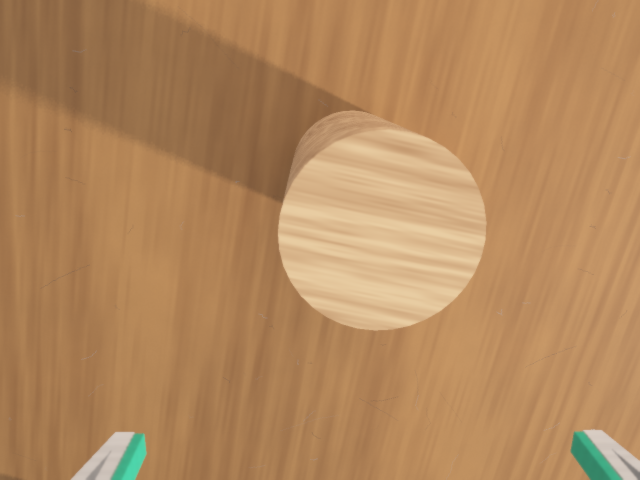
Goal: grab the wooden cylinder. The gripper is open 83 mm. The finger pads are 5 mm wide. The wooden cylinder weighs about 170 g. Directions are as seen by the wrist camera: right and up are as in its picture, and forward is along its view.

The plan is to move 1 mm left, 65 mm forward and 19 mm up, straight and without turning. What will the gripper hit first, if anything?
Nothing
